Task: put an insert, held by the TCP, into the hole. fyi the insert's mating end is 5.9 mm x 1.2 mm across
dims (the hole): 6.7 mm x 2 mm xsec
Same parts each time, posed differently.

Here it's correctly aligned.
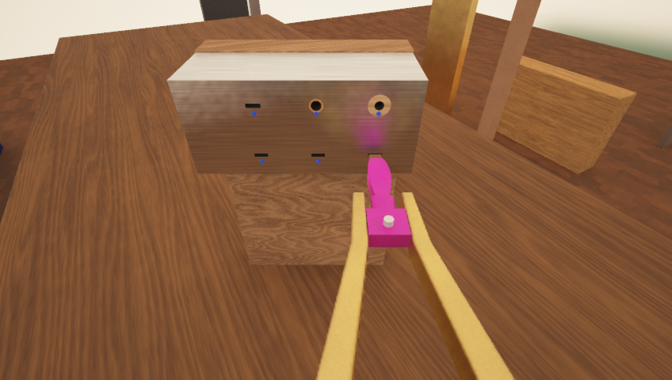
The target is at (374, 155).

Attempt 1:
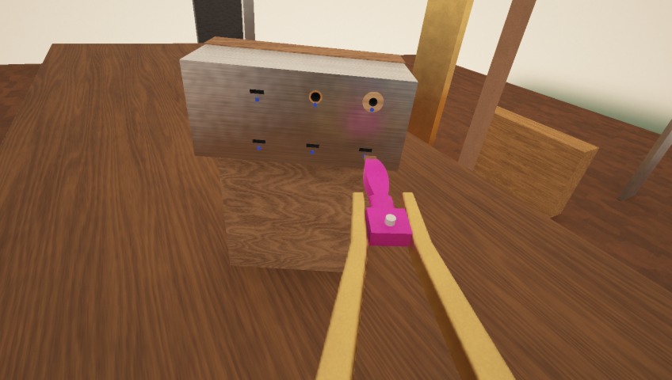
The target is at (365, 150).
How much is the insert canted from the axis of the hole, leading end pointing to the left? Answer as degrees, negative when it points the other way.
1
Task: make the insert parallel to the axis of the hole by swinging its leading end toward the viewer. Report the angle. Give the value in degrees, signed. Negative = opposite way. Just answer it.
-5
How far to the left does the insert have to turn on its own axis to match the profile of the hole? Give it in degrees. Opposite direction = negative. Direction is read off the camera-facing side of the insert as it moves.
0
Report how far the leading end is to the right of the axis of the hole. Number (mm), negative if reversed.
1.6
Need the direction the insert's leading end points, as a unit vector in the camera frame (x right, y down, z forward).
[-0.05, -0.61, 0.79]

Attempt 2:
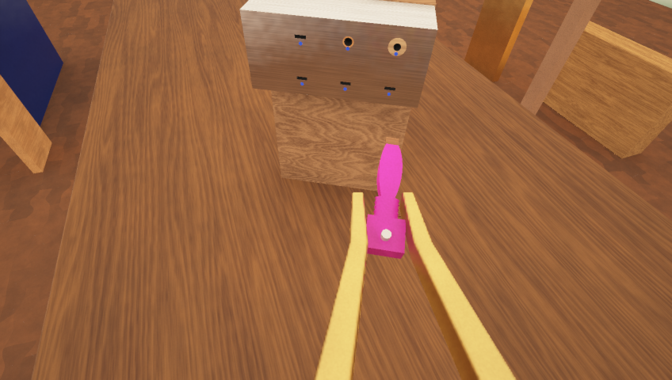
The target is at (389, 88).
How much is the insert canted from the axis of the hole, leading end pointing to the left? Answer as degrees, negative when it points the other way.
-1
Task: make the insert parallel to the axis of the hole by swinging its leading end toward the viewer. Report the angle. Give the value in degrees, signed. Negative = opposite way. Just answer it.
-13
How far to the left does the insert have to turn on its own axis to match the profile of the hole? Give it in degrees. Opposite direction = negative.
2
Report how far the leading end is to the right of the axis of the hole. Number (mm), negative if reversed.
3.3
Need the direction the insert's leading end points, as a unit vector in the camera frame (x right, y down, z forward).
[0.15, -0.85, 0.50]

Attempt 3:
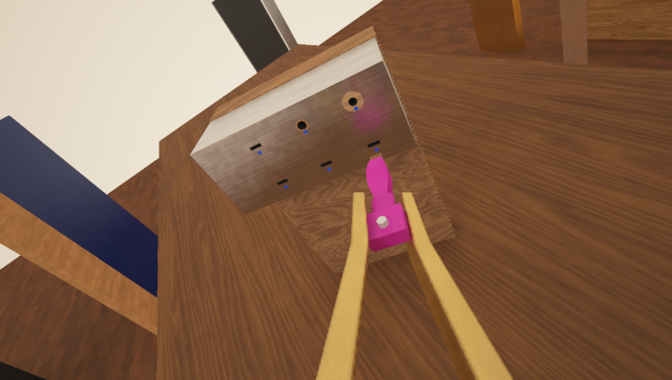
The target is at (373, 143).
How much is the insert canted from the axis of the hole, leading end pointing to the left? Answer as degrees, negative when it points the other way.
0
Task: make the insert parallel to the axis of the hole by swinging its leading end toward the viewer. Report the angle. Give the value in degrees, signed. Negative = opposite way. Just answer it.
0
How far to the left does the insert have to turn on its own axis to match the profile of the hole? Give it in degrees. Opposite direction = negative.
0
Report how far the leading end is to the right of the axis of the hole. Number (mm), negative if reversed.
-0.1
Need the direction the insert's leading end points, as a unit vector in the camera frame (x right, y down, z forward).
[0.01, -0.63, 0.78]

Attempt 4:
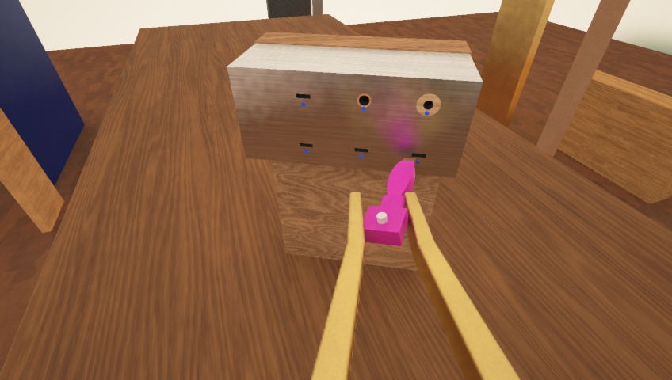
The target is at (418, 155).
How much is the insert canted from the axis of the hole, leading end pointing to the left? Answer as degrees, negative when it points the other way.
-11
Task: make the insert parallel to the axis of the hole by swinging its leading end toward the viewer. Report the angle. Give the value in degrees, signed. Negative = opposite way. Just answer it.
2
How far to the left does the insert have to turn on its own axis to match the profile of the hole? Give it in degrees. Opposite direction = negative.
-13
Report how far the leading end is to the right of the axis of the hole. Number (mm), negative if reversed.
-4.2
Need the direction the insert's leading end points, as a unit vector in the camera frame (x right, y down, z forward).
[0.36, -0.58, 0.73]

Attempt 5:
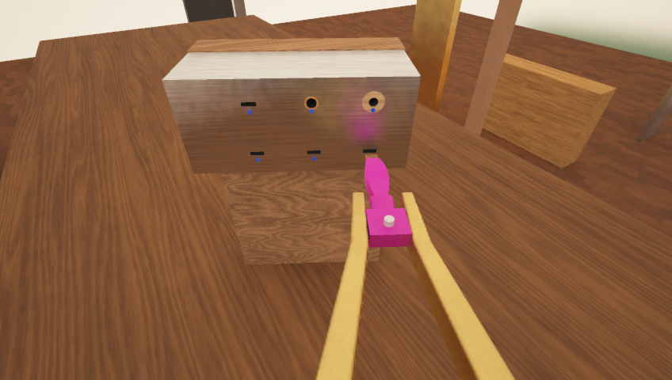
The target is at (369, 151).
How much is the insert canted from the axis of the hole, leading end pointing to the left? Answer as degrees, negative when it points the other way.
0
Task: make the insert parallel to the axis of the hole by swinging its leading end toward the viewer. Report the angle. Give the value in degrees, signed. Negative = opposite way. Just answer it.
0
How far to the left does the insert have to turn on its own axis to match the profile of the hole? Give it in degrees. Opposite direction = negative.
0
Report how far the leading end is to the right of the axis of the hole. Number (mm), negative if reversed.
0.2
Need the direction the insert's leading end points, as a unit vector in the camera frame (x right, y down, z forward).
[-0.04, -0.63, 0.77]

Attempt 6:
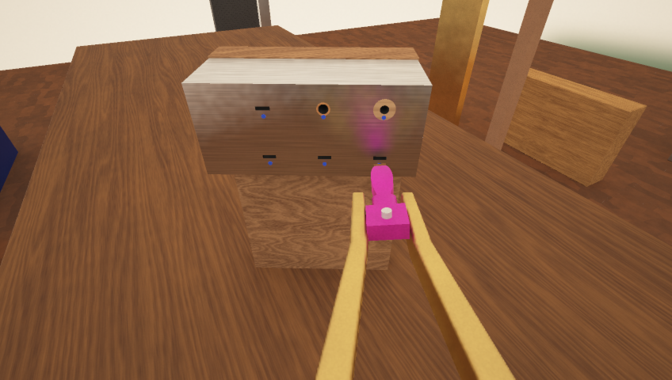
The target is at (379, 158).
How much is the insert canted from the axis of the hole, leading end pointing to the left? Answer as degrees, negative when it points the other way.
0
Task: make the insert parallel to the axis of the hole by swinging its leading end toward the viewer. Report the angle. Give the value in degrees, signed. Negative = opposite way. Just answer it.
8
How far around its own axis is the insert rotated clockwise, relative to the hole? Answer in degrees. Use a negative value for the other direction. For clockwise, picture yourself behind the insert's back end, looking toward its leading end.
-7
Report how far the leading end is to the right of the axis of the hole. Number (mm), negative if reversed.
-0.5
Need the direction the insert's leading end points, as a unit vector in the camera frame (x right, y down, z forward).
[0.06, -0.50, 0.87]

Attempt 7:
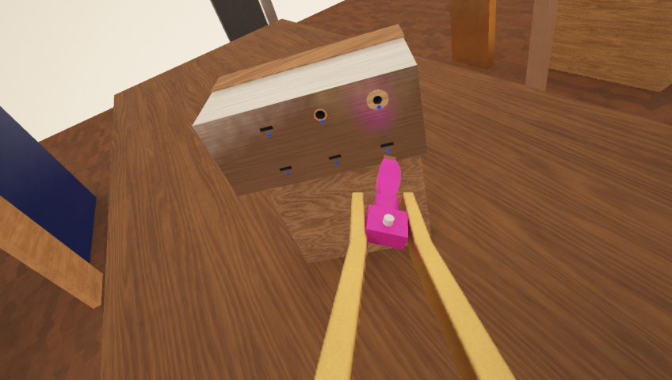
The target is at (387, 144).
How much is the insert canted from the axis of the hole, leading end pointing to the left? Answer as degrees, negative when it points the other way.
-8
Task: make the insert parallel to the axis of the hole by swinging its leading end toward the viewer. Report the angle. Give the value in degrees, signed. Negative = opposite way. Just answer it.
6
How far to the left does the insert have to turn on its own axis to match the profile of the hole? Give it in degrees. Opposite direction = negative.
23
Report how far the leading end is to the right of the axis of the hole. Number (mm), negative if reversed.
0.0
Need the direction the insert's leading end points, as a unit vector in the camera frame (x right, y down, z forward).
[0.16, -0.61, 0.78]
